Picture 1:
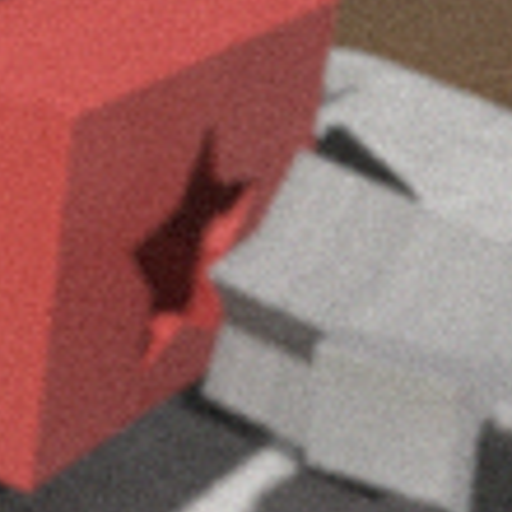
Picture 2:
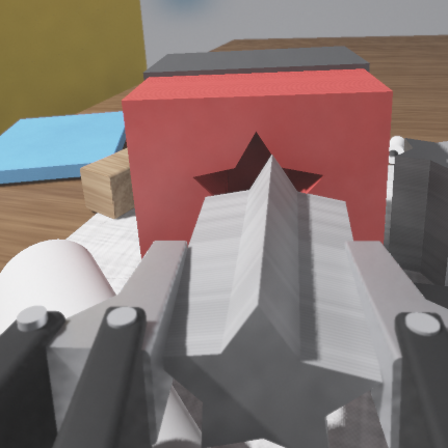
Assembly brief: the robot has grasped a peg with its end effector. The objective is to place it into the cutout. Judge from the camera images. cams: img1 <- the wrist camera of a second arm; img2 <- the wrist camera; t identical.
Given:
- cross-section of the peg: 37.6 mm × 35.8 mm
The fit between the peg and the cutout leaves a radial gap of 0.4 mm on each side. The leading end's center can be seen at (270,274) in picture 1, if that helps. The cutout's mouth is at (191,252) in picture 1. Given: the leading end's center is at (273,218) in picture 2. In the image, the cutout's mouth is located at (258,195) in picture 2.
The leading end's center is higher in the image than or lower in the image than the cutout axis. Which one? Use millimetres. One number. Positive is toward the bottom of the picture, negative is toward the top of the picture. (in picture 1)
-0.7
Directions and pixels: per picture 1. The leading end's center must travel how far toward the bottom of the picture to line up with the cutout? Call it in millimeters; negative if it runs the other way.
0.7
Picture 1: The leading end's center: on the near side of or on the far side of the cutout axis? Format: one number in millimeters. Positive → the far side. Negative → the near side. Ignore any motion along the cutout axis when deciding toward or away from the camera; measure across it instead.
4.3
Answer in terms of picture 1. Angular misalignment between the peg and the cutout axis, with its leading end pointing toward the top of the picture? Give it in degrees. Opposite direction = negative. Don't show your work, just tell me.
5.9
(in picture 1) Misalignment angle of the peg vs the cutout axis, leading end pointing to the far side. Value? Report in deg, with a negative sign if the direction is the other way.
2.2
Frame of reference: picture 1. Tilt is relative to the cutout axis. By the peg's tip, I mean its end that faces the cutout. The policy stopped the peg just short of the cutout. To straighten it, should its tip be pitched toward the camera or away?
Its tip should be pitched toward the camera.
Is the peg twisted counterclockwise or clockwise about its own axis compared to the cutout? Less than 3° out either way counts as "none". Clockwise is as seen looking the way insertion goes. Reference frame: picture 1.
none
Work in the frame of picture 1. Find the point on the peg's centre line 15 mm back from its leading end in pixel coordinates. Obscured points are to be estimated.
(357,316)
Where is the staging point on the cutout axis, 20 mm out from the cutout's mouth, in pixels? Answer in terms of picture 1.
(312,294)
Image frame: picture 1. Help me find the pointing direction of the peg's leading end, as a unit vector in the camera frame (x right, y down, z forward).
[-0.77, -0.44, 0.47]
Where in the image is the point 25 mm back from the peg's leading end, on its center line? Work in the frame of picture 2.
(269,283)
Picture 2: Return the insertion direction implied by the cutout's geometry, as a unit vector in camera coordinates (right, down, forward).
[0.09, -0.29, 0.95]
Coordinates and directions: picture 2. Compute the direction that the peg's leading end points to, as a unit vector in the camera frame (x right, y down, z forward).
[0.17, -0.36, 0.92]
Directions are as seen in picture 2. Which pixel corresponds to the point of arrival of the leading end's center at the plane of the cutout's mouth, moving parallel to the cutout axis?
(272,199)
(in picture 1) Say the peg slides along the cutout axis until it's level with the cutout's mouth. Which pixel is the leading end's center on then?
(204,251)
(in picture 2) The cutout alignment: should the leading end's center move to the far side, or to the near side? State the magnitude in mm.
1.2 mm to the near side
